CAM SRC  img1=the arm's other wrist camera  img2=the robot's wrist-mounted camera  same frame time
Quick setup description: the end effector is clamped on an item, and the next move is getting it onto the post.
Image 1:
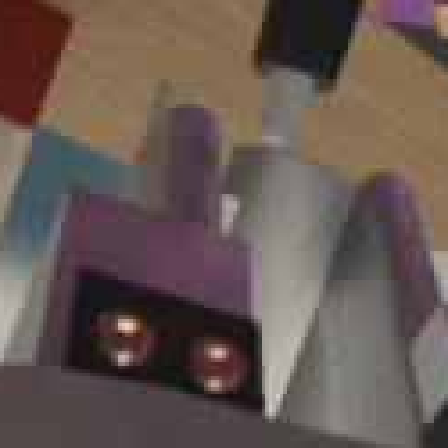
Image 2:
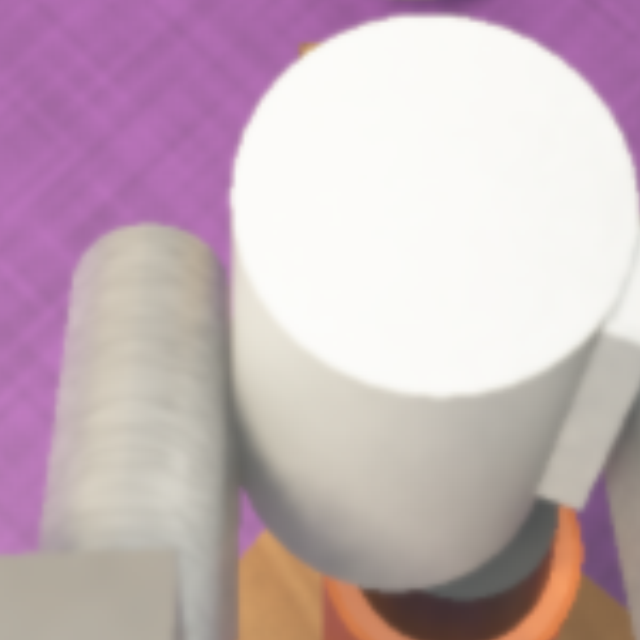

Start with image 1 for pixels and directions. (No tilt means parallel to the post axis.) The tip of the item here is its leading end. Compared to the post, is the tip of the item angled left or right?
Right.
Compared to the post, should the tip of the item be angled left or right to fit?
Left.
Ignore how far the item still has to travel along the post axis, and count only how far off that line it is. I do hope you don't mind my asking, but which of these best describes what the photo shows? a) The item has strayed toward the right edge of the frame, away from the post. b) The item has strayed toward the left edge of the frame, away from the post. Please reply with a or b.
a
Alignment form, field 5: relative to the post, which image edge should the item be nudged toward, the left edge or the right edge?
Left edge
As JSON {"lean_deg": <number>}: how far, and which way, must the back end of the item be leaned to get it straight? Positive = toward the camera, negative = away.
{"lean_deg": 2}
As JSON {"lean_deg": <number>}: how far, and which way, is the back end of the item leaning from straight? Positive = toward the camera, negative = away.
{"lean_deg": -2}
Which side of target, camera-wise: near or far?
Far.
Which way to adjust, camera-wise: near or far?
Near.
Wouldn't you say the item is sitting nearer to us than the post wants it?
No
